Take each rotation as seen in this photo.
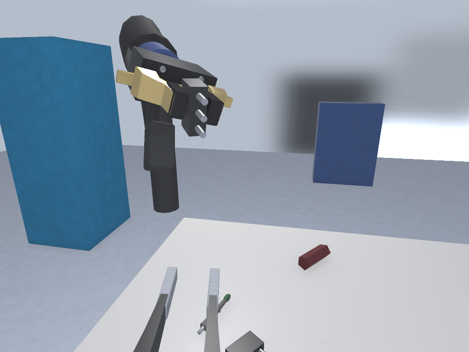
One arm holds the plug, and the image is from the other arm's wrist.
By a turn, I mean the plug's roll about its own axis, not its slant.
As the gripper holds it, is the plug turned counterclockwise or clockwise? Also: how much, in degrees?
Counterclockwise, 14°
